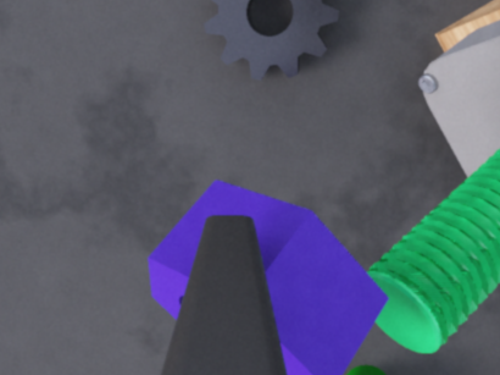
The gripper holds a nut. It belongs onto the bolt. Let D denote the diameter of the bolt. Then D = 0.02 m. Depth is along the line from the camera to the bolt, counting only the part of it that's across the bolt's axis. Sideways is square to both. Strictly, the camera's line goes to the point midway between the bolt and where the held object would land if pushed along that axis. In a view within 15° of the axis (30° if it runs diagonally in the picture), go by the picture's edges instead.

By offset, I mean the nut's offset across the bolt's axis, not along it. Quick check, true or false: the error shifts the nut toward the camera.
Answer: True

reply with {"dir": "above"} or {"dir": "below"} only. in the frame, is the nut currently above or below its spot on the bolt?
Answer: {"dir": "above"}

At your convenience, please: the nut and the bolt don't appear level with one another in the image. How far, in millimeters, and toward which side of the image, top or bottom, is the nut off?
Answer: Toward the top, 20 mm

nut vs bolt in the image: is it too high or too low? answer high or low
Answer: high

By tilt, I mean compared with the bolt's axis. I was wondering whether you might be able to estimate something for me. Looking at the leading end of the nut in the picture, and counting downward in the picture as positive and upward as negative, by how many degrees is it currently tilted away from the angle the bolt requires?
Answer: -13°

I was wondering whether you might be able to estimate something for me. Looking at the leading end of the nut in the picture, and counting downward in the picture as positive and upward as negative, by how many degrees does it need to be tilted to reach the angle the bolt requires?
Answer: +13°

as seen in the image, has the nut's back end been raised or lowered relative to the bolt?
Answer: it's been lowered.
